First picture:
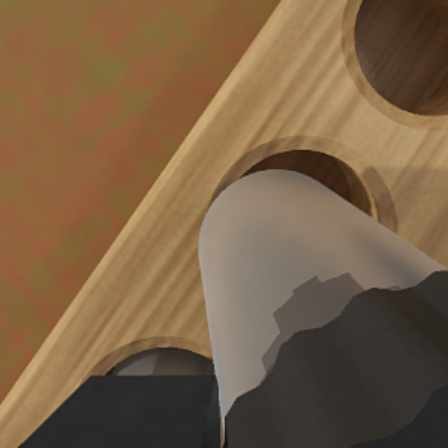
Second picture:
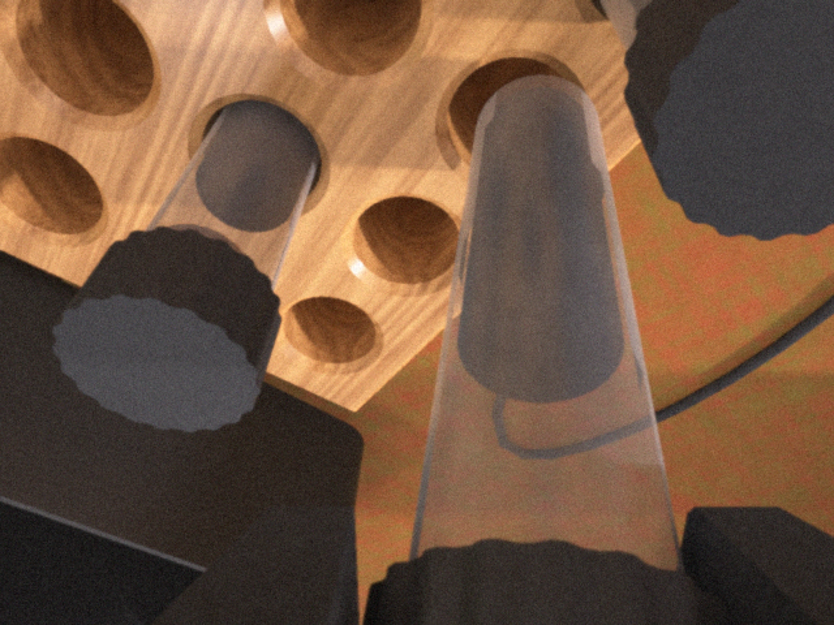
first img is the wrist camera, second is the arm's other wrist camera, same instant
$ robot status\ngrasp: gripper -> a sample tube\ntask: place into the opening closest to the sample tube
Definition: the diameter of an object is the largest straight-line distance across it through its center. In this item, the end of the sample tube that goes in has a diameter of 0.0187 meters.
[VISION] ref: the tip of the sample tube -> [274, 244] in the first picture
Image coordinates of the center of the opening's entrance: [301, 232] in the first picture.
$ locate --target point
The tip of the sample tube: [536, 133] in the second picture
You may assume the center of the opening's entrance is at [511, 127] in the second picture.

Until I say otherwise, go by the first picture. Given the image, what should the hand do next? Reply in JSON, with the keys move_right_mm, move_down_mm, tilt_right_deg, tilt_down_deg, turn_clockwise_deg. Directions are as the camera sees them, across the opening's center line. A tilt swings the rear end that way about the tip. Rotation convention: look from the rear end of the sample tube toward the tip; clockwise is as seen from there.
{"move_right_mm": 3.5, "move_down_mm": -1.0, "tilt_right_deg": -5, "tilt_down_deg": -1, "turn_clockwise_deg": 0}
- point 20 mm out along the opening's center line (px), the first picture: [312, 258]
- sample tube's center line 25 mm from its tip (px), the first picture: [303, 289]
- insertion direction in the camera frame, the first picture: [-0.06, 0.02, 1.00]
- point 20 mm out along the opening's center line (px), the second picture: [519, 194]
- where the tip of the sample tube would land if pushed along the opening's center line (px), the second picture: [534, 122]
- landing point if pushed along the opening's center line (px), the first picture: [274, 240]
